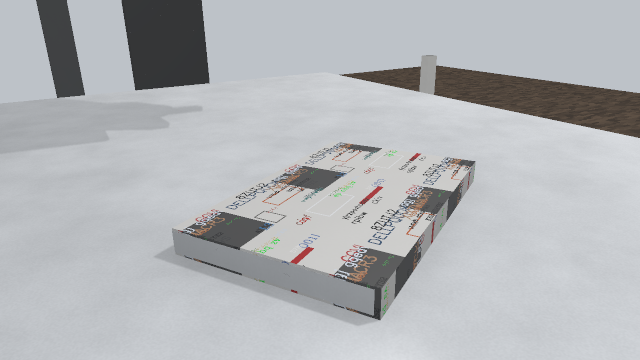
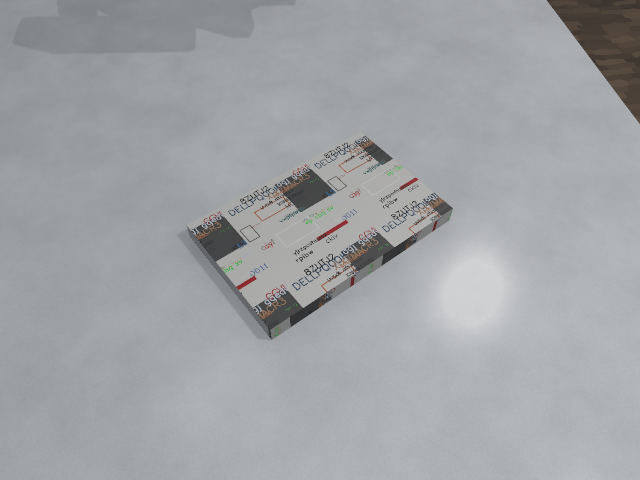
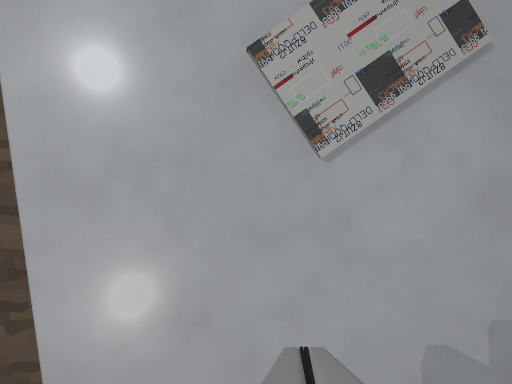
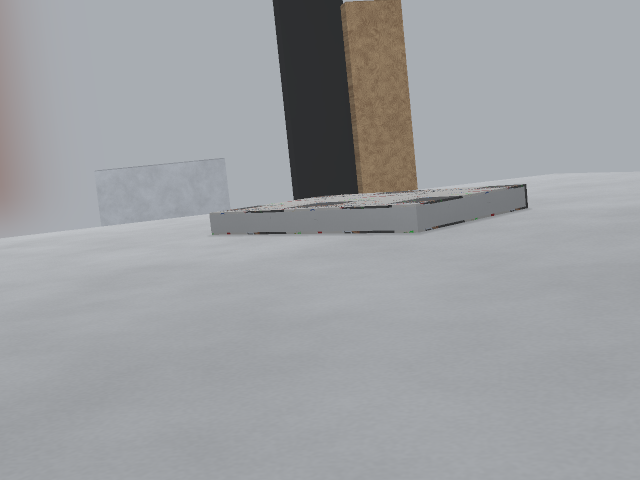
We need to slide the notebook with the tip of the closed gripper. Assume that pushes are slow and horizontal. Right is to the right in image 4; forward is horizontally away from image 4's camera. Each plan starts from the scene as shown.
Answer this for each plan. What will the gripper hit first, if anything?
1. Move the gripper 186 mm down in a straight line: The table
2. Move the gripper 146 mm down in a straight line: Nothing
